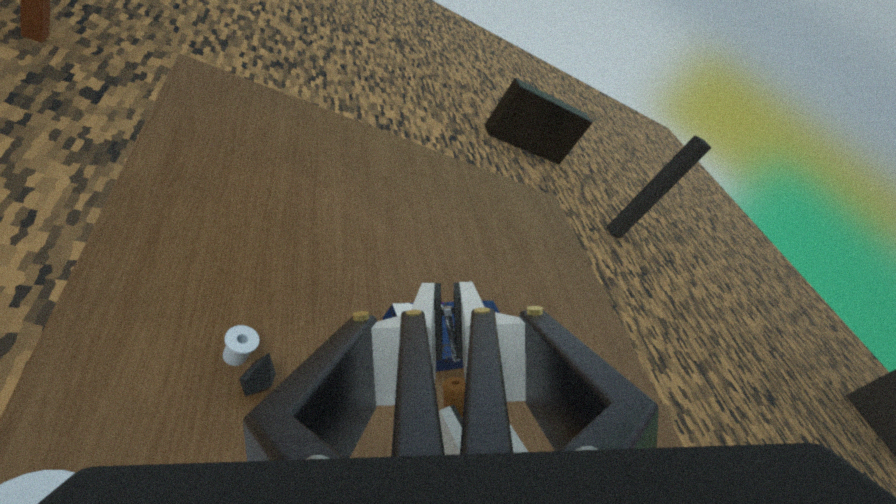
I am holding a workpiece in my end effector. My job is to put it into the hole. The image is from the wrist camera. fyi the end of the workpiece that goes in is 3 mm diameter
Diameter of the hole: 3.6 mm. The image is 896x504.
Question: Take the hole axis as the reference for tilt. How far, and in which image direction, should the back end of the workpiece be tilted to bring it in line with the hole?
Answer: 9° to the right

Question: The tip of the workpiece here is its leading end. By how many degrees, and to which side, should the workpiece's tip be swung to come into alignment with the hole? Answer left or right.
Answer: 9 degrees, left

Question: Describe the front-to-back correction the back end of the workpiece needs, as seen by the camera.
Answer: Leaning toward the camera

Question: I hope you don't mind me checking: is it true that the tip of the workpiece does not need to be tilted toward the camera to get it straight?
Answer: Yes

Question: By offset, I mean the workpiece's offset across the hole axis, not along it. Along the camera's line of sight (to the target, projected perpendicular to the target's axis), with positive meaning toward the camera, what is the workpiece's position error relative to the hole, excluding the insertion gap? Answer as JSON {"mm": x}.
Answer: {"mm": 21.5}
